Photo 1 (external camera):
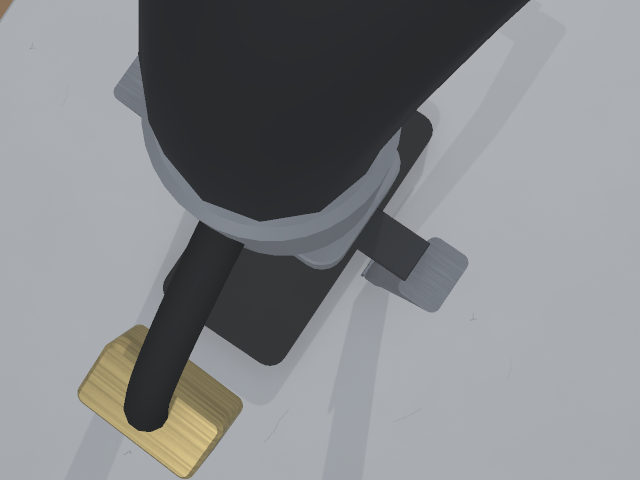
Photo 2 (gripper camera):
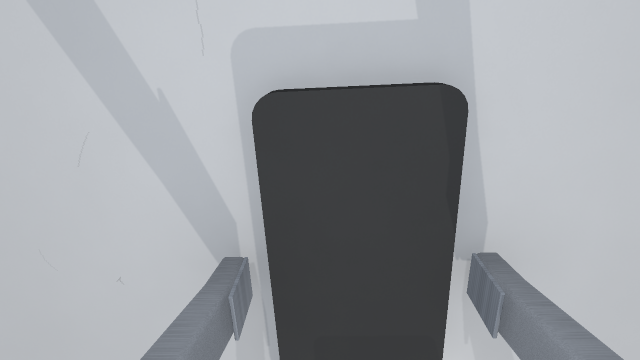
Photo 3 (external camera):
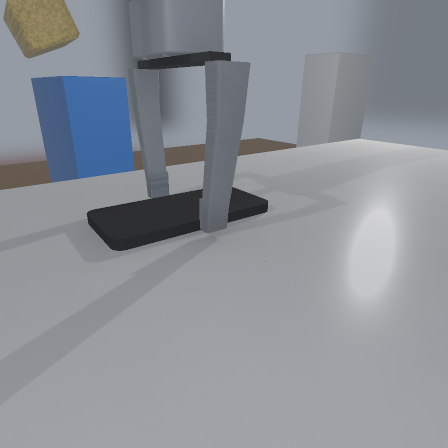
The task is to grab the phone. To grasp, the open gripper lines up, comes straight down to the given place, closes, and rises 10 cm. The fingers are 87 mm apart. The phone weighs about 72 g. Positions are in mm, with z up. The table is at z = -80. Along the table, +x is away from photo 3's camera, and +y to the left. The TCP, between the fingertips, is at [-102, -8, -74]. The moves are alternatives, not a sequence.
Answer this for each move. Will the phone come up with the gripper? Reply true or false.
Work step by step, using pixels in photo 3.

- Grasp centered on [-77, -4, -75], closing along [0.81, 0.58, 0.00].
Open fingertips: [161, 189] and [207, 214]
Their height above the table: 5 mm
Way in: a finger hits the phone at [197, 213].
Answer: false

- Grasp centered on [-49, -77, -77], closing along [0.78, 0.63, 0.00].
Open fingertips: [228, 186] and [288, 207]
Their height above the table: 3 mm
Way in: clear.
Between the pads: nothing. They close 3 mm to the side of it.
Answer: false
